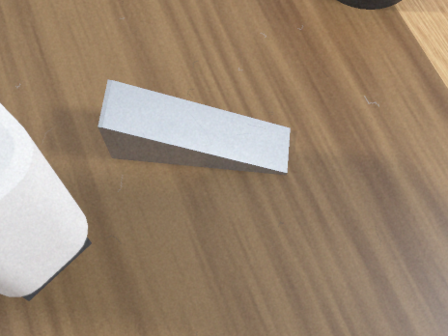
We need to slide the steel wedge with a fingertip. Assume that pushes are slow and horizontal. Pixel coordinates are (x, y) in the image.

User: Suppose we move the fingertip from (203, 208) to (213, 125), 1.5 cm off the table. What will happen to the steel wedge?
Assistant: It slides, and turns counterclockwise by about 35° (seen from above).
